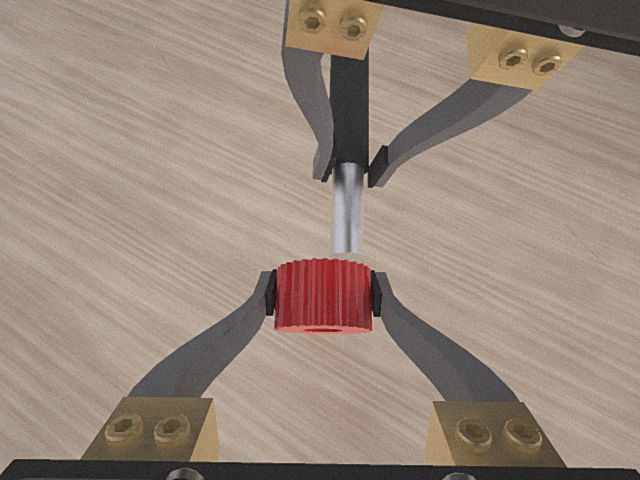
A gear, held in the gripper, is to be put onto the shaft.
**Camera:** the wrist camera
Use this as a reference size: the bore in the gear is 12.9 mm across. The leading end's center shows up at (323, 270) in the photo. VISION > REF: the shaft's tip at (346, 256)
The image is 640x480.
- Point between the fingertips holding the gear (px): (323, 279)
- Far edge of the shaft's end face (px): (345, 260)
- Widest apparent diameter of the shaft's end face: 34 px
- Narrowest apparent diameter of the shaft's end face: 8 px
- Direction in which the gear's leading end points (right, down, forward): [0.01, -0.95, 0.33]
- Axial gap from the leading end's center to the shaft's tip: 6.7 mm
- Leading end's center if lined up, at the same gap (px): (346, 274)
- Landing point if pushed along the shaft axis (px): (324, 252)
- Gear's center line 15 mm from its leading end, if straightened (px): (322, 315)
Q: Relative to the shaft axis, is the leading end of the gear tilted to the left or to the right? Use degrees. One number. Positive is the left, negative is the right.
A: 1
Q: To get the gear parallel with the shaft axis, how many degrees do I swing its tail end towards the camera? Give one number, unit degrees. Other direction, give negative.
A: -3
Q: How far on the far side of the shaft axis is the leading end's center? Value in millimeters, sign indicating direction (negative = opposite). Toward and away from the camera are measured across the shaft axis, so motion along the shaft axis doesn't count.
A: -5.9
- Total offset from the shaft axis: 9.9 mm
